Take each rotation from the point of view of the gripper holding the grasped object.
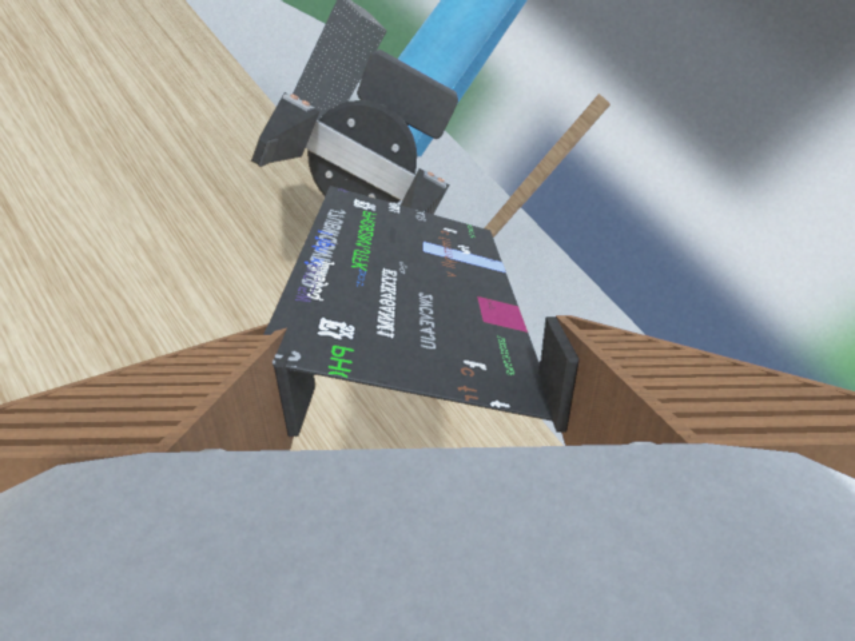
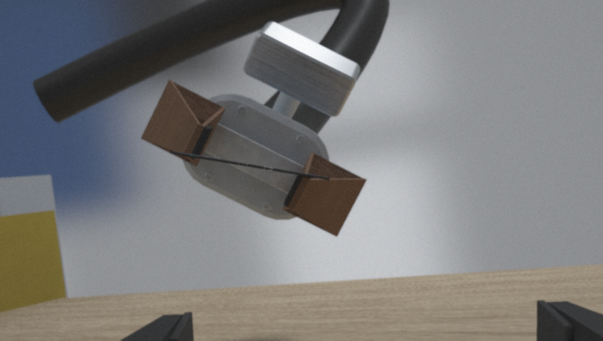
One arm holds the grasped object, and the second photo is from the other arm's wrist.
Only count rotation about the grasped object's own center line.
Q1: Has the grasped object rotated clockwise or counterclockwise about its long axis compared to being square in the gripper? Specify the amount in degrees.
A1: Clockwise, 17°
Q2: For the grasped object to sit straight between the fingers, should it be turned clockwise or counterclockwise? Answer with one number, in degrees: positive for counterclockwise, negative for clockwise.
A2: 17
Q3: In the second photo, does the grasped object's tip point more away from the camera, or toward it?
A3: Toward
